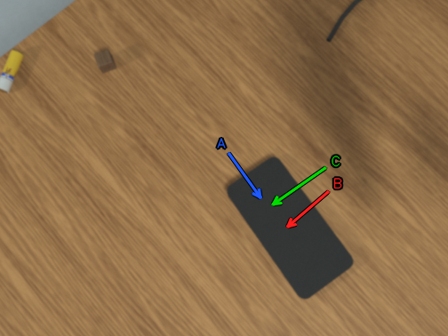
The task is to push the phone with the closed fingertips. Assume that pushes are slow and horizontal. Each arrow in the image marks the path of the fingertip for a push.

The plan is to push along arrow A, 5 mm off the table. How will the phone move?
It slides along with almost no turn.
